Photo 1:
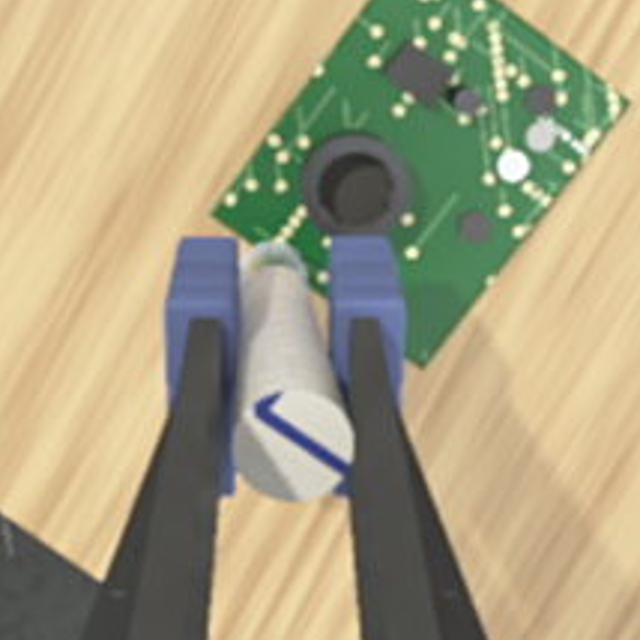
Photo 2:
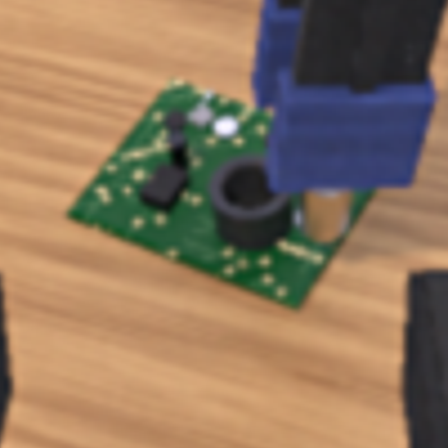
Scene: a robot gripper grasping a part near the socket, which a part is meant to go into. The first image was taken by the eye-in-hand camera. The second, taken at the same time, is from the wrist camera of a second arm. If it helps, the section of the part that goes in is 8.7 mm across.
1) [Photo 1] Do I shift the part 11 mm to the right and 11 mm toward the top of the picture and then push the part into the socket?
No. Tilt the part's tail end 6° toward the top of the picture, pivoting on its leading end. Then make that move, and guide it straight in.
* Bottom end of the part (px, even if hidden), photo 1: (271, 272)
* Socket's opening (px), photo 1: (355, 190)
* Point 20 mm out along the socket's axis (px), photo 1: (368, 215)
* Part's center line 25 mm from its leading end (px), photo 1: (280, 340)
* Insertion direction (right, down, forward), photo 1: [-0.02, -0.13, 0.99]
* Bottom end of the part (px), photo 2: (322, 222)
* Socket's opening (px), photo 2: (250, 185)
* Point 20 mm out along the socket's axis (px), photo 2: (241, 103)
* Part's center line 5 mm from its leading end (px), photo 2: (324, 202)
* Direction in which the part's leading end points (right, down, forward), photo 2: [-0.04, 0.60, 0.80]
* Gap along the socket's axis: 1 mm
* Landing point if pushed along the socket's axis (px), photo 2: (322, 225)
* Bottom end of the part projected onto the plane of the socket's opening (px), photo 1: (271, 271)
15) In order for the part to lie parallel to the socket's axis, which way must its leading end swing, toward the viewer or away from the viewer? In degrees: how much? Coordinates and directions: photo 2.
2° away
